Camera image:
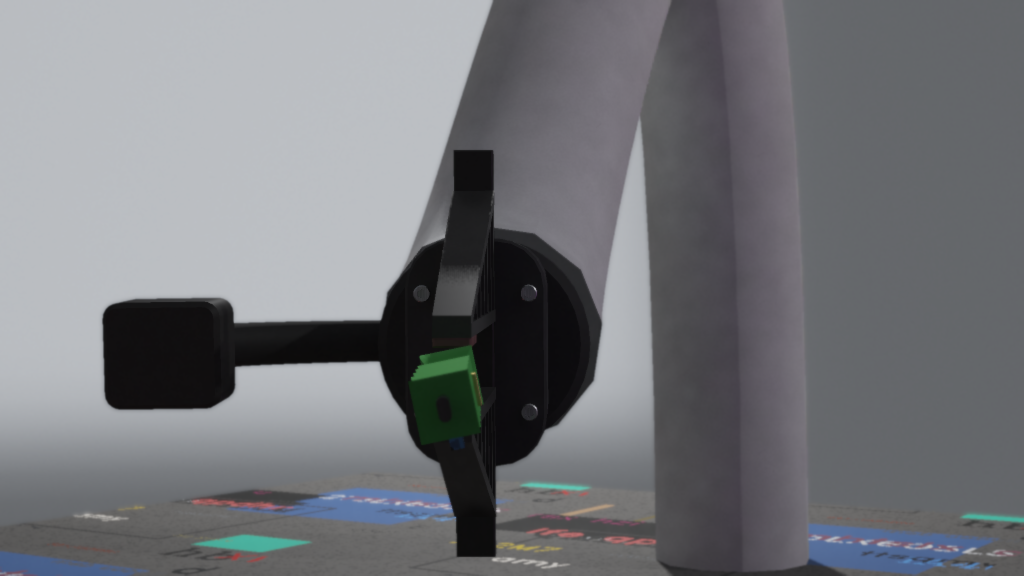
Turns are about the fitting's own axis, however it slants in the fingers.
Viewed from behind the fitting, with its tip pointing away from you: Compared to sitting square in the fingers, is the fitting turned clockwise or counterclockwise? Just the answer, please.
Clockwise
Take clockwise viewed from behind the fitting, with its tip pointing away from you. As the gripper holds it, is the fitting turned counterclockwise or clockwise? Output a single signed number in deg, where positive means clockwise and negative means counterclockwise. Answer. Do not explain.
+11
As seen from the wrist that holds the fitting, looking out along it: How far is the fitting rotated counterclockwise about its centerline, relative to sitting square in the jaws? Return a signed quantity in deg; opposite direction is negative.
-11
